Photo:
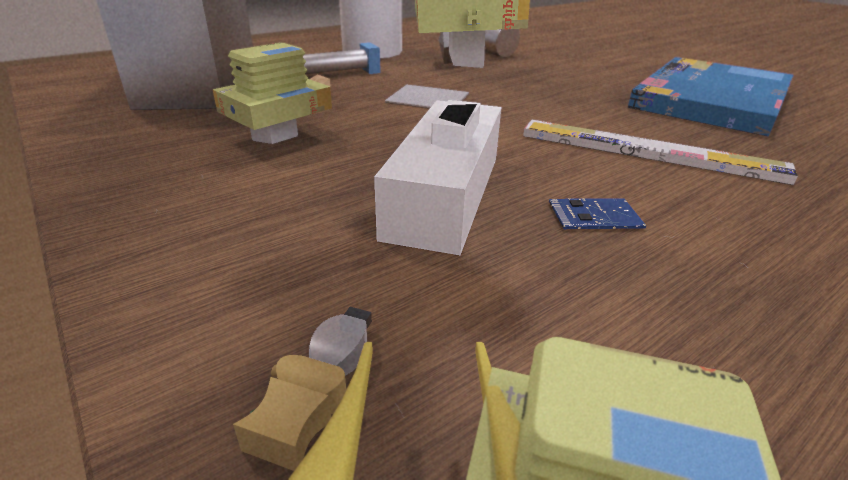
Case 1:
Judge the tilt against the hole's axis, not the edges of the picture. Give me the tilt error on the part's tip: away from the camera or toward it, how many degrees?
Away from the camera, 2°
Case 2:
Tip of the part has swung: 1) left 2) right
2
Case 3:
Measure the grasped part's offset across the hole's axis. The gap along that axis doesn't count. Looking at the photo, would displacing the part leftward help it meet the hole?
Yes
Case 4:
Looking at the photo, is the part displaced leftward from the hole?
No
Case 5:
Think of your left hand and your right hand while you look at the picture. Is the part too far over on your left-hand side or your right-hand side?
It's too far over on the right-hand side.
